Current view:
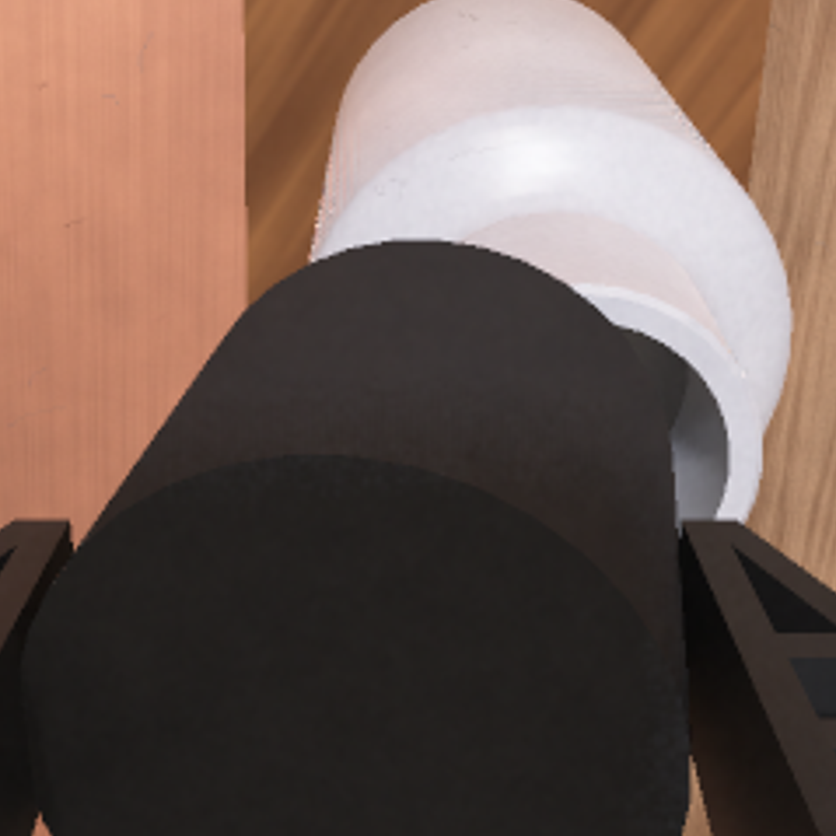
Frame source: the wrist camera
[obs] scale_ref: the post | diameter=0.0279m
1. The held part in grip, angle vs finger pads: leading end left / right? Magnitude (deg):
8° right
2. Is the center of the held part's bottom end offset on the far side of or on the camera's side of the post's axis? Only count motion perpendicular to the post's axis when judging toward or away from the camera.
camera's side
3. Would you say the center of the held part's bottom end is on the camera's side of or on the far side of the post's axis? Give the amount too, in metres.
0.0064 m to the camera's side
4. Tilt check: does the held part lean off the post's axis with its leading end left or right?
right
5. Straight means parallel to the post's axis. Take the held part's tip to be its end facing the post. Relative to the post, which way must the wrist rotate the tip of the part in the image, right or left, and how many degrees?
Left, 8 degrees
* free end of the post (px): (572, 468)
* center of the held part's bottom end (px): (427, 471)
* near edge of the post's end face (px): (552, 296)
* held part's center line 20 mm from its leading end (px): (381, 633)
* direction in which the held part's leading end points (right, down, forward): [0.13, -0.39, 0.91]
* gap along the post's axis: 0.0105 m
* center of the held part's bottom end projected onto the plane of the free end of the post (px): (425, 407)
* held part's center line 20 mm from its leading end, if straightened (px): (432, 635)
